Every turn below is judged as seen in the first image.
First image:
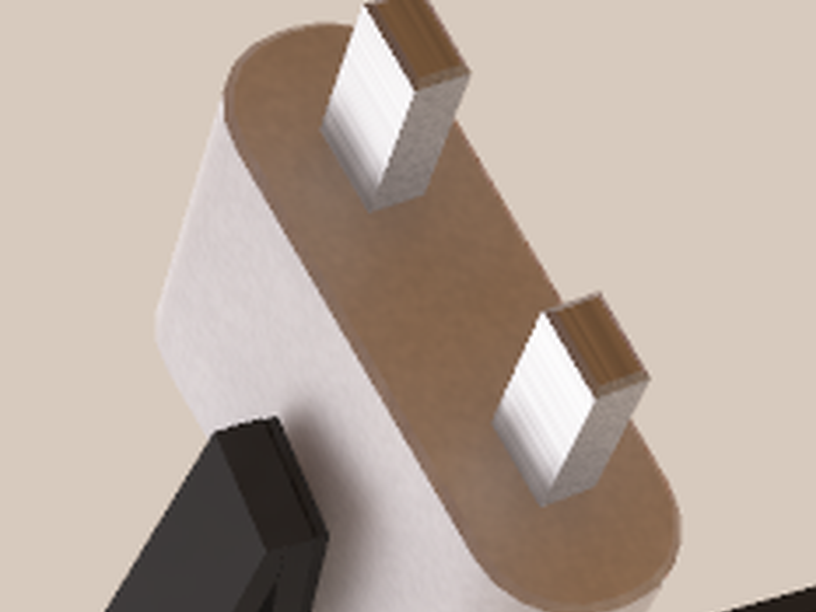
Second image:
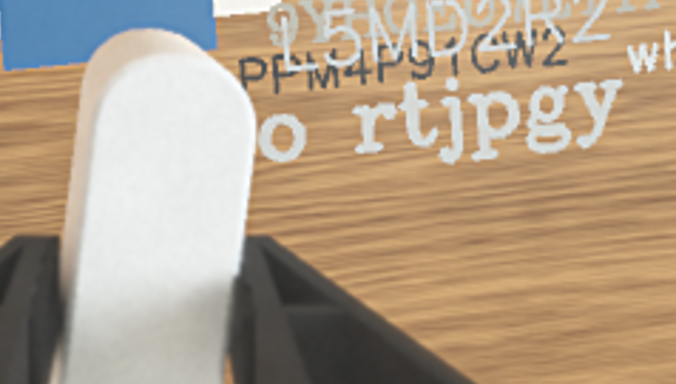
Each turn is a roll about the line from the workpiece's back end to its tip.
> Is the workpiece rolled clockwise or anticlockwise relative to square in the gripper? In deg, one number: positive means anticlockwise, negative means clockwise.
7

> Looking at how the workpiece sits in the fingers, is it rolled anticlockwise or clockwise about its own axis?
Anticlockwise
